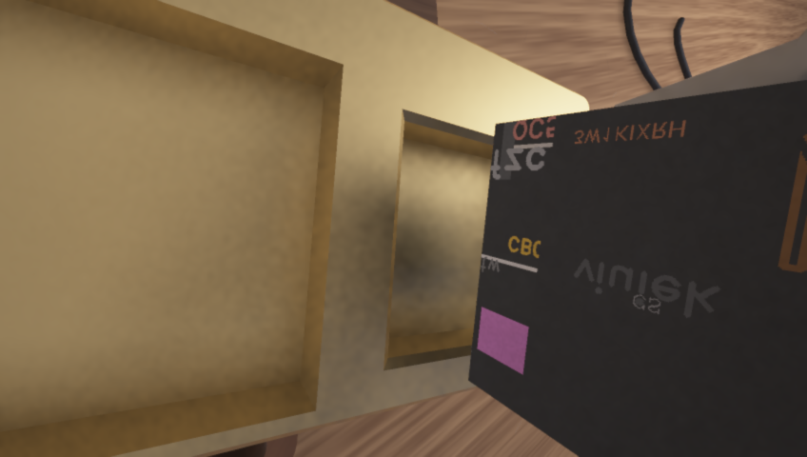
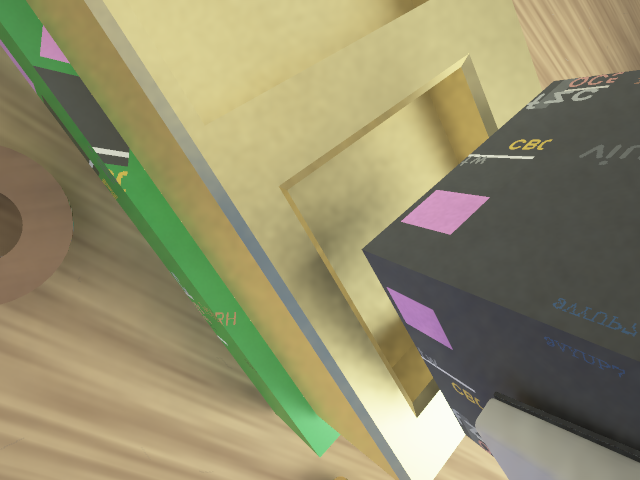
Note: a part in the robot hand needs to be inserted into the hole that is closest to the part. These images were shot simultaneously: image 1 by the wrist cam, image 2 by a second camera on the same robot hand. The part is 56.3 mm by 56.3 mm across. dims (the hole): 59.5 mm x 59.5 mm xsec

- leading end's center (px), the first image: (548, 250)
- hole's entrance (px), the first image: (488, 243)
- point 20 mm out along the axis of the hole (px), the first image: (549, 248)
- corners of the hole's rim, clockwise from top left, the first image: (408, 118), (555, 160), (547, 335), (391, 361)
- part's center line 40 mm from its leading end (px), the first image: (773, 297)
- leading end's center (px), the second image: (506, 265)
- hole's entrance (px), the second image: (443, 229)
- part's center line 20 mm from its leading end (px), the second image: (607, 296)
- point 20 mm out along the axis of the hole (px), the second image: (522, 231)
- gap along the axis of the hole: 13.7 mm
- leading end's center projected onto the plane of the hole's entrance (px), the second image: (455, 259)
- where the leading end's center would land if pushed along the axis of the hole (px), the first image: (508, 246)
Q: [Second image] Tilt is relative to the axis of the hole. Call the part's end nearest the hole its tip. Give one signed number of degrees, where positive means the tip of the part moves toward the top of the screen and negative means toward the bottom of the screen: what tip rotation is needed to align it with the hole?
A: -10
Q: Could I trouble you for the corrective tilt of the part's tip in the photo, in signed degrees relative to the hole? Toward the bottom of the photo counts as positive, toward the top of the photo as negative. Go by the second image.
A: +10°
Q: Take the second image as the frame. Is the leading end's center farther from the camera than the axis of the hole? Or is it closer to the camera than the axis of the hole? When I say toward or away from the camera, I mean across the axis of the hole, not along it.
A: farther
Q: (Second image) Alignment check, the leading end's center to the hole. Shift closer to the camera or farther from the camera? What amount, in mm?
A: closer, 4.9 mm
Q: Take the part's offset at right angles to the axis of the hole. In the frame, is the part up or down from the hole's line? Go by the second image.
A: It's down from the line in the frame.
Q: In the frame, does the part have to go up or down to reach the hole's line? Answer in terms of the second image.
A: It has to go up in the frame.
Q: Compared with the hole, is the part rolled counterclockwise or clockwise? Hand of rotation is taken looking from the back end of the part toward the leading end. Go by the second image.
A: counterclockwise
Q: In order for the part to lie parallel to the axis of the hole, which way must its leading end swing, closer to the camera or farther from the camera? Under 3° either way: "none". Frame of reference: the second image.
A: none
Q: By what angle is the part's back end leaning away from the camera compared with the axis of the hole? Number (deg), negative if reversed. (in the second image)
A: -1
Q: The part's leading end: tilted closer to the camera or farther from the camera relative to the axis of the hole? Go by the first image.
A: closer
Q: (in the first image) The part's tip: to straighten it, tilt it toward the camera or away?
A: Away, by 7°.
